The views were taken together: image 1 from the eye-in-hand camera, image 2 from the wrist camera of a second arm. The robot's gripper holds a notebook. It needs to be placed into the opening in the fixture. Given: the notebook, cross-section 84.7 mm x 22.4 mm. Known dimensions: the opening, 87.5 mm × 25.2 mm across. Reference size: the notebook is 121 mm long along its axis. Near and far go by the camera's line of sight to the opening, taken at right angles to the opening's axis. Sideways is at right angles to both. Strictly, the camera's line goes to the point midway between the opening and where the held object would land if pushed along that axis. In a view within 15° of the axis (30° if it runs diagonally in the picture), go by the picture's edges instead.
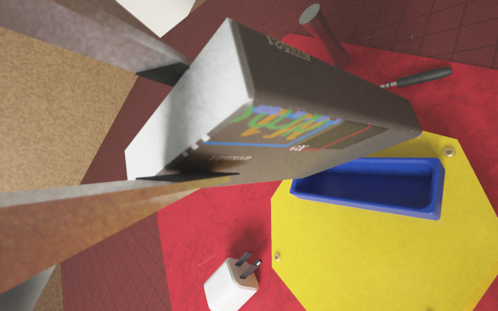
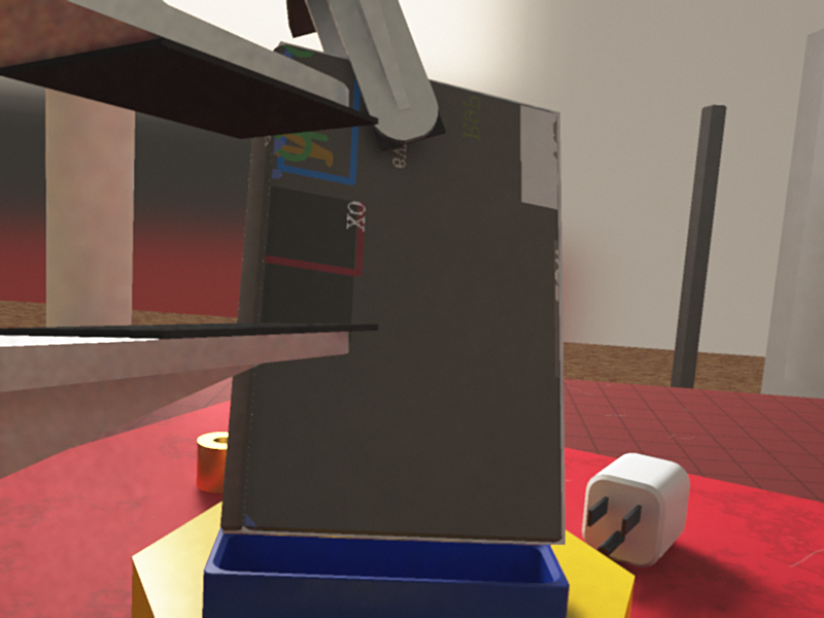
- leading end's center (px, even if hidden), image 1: [345, 144]
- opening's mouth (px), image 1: [349, 178]
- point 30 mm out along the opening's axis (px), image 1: [327, 160]
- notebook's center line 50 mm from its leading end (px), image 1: [297, 142]
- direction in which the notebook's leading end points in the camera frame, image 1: [0.75, 0.00, 0.66]
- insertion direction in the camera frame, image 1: [0.69, 0.41, 0.60]
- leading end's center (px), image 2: [397, 539]
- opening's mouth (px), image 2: [387, 553]
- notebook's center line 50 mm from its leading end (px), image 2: [404, 341]
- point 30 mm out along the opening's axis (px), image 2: [394, 446]
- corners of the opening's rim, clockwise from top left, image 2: [230, 528], [538, 541], [557, 581], [216, 568]
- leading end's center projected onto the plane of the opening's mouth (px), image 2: [394, 586]
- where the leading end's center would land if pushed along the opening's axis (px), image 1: [353, 152]
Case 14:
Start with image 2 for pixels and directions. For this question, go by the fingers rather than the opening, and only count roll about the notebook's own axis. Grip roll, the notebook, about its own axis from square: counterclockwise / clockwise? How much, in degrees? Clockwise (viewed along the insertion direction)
counterclockwise, 19.9°
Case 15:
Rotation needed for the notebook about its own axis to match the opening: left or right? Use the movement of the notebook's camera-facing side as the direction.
left
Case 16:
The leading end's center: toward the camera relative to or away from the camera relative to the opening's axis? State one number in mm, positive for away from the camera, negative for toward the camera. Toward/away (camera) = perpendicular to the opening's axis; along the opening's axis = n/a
-18.7
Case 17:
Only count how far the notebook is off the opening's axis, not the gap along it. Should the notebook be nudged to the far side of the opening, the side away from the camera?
Yes
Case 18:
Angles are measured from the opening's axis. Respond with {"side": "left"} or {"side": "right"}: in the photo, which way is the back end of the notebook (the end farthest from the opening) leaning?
{"side": "left"}
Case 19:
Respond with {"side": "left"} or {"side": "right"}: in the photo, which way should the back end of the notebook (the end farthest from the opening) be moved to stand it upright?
{"side": "right"}
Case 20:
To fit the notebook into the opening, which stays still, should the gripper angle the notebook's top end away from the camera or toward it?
Angle the top end 24.1 degrees toward the camera.
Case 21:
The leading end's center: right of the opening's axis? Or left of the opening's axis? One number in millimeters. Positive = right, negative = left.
+2.3
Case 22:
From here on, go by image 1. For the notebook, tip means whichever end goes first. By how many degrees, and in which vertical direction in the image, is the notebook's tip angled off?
18.9° up
